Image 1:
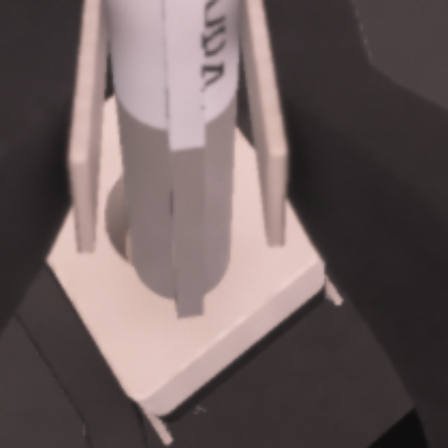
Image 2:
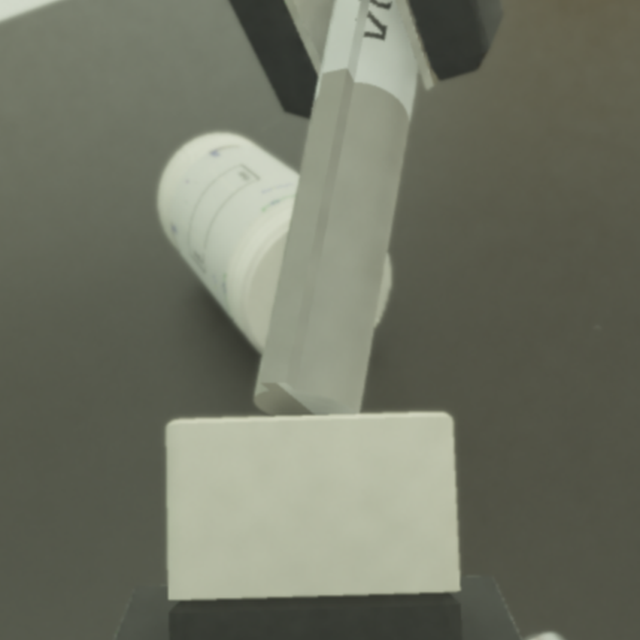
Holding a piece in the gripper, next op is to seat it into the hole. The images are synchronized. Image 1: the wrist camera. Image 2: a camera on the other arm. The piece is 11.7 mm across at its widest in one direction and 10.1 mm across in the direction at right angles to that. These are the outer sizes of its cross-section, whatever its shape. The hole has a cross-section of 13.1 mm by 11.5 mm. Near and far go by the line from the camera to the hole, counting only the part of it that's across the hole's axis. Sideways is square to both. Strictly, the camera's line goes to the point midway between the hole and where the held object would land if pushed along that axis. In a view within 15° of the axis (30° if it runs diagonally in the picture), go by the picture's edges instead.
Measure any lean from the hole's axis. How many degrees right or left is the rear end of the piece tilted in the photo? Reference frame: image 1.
11° right.
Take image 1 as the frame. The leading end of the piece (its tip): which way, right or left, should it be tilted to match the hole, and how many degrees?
Right, 11°
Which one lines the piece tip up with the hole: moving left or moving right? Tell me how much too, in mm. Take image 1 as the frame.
left, 0.3 mm
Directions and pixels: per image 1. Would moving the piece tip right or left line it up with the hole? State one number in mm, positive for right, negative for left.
-0.3
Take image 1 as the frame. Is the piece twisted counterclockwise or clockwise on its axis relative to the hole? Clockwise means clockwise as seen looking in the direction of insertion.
clockwise
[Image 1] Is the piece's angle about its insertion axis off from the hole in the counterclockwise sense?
No.
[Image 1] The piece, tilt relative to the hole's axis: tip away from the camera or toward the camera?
toward
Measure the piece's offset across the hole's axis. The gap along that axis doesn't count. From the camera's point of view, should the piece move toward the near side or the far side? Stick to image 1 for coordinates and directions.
Toward the far side.
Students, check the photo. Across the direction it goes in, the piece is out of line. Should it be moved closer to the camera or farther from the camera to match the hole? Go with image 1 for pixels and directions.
Farther
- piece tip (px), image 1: (181, 250)
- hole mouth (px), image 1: (157, 211)
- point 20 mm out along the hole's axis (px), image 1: (127, 153)
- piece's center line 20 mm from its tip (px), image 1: (177, 149)
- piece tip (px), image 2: (306, 410)
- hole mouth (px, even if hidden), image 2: (310, 442)
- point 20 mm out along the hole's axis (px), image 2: (304, 251)
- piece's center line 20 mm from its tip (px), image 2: (341, 221)
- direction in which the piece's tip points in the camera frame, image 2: [-0.17, 0.97, -0.19]
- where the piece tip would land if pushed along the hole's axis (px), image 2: (306, 433)
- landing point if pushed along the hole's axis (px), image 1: (183, 255)
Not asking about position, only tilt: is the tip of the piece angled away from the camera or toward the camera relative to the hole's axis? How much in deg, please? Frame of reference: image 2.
toward, 6°
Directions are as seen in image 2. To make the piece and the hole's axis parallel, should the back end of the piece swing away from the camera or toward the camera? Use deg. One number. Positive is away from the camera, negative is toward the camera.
-6
